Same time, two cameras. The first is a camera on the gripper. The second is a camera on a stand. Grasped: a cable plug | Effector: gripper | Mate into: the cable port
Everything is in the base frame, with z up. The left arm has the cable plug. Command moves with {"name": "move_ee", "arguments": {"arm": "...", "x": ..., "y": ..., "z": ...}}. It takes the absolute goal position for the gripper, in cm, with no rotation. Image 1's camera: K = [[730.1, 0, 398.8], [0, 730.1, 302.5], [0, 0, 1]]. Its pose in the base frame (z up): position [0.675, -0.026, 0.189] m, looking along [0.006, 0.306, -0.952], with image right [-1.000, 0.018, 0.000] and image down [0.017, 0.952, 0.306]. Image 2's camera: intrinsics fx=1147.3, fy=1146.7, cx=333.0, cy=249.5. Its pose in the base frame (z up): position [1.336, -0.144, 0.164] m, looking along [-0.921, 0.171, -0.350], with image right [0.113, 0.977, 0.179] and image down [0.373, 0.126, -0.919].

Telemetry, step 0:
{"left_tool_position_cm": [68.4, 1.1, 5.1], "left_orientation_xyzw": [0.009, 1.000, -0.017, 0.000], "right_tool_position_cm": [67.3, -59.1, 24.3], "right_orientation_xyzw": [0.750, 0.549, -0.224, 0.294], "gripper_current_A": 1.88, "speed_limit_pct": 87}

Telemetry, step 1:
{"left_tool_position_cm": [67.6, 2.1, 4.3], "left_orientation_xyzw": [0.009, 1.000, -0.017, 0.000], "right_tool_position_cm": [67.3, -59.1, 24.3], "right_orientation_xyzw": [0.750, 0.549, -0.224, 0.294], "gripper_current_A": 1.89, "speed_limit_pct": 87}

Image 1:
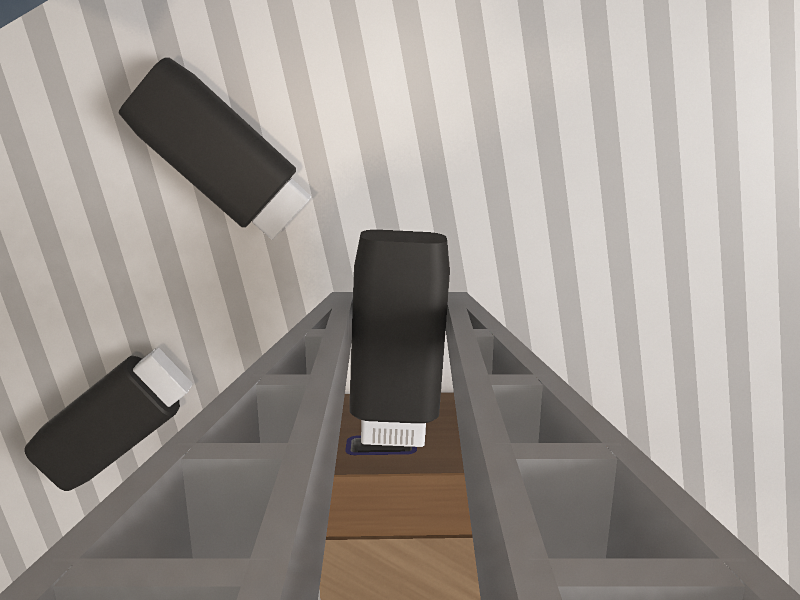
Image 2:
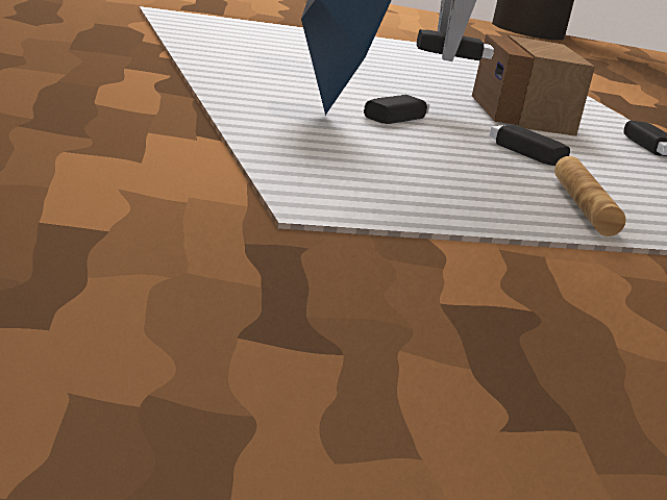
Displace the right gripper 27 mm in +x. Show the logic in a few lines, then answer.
Now at [67.3, -59.1, 24.3]
Move by [2.7, 0.0, 0.0]
x: 67.3 + 2.7 = 70.0
y: -59.1 + 0.0 = -59.1
z: 24.3 + 0.0 = 24.3
=> {"name": "move_ee", "arguments": {"arm": "right", "x": 70.0, "y": -59.1, "z": 24.3}}
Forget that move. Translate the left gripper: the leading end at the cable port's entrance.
{"name": "move_ee", "arguments": {"arm": "left", "x": 67.9, "y": 2.8, "z": 3.3}}
